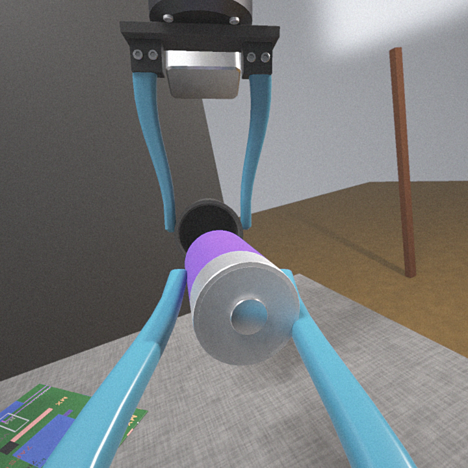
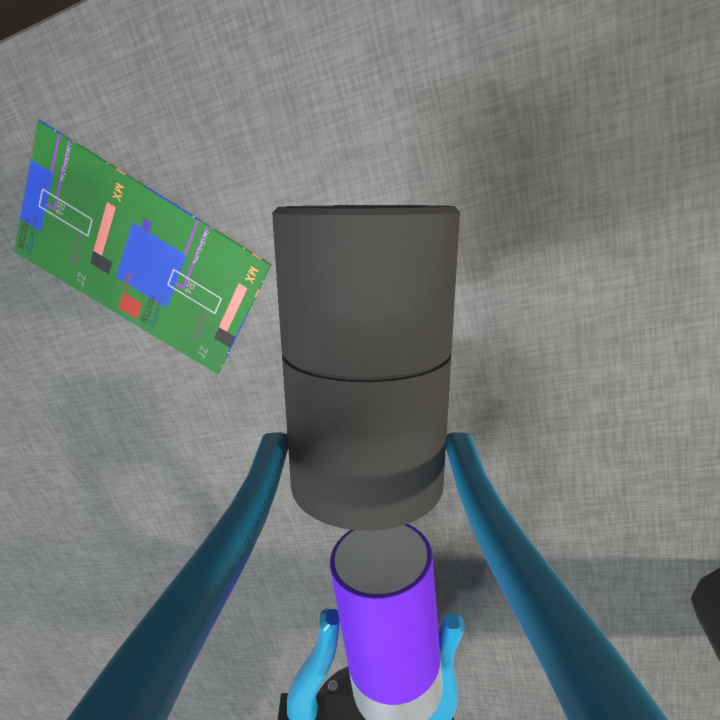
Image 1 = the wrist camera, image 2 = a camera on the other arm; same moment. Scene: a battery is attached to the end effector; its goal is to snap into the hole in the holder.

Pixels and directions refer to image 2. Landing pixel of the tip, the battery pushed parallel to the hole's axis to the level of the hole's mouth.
(381, 460)
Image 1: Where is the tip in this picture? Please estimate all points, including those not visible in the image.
(218, 263)
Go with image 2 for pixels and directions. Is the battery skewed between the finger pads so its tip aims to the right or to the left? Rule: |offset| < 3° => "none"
left
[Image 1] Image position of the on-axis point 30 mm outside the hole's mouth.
(209, 242)
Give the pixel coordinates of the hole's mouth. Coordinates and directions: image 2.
(367, 478)
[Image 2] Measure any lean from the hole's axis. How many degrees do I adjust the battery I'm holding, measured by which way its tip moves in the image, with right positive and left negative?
6°
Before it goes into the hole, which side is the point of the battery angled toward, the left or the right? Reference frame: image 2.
It's angled toward the left.
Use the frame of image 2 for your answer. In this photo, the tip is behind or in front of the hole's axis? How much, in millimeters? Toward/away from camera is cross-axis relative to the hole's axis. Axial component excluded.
9.6 mm behind
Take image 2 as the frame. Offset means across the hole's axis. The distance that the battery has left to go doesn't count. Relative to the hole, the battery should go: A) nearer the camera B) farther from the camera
A
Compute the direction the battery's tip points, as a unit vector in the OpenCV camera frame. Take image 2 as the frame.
[-0.11, -0.93, -0.35]
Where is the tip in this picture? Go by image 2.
(380, 554)
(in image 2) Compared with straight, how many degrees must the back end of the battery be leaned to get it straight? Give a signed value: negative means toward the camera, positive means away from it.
-2°
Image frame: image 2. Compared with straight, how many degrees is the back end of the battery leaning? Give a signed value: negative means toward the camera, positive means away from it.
+2°
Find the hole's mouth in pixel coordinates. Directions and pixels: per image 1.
(209, 234)
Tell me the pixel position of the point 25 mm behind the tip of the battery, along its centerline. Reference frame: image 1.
(227, 278)
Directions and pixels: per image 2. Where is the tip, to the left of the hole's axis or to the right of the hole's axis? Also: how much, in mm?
4.0 mm right
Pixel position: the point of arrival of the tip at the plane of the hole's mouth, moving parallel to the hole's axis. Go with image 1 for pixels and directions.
(216, 249)
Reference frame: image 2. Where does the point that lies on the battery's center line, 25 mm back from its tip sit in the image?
(388, 611)
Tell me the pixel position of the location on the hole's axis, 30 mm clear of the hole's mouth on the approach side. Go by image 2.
(367, 565)
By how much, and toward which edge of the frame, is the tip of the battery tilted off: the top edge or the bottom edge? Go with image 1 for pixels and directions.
2° toward the top edge
